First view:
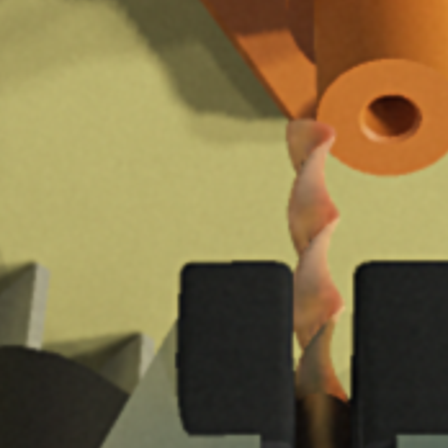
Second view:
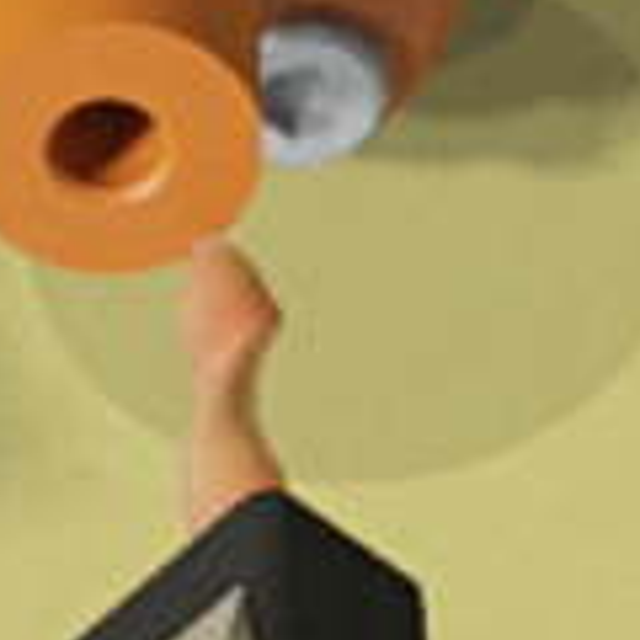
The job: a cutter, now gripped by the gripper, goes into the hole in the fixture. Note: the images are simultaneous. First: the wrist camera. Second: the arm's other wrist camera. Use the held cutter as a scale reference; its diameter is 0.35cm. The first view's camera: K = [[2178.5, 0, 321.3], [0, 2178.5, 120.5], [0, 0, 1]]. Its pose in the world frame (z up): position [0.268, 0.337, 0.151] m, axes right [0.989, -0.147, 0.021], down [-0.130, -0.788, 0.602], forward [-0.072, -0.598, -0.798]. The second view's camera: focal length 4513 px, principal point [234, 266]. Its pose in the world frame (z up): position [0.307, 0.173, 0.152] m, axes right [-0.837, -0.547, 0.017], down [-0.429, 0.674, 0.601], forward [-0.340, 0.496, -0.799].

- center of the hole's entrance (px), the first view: [390, 118]
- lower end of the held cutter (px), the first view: [310, 129]
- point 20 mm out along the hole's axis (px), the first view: [405, 312]
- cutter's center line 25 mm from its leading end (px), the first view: [319, 382]
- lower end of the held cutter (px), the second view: [231, 270]
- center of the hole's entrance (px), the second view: [109, 151]
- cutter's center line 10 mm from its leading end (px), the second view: [235, 461]
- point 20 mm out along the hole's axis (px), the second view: [105, 547]
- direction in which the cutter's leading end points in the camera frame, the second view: [-0.01, -0.60, 0.80]
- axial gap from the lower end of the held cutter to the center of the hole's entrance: 1 mm
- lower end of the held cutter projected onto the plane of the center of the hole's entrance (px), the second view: [230, 245]
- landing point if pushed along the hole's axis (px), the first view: [310, 116]

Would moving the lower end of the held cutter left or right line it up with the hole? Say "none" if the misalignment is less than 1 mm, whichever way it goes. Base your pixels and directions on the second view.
left

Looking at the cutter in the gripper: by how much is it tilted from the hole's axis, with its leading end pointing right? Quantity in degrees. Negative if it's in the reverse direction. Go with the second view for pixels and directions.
+0.2

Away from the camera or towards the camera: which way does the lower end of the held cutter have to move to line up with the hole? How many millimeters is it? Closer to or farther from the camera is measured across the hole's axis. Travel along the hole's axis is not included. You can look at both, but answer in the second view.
towards, 4 mm

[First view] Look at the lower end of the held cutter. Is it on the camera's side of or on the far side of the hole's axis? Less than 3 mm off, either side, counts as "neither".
neither

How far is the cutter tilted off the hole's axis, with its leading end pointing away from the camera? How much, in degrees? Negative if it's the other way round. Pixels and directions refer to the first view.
0.0
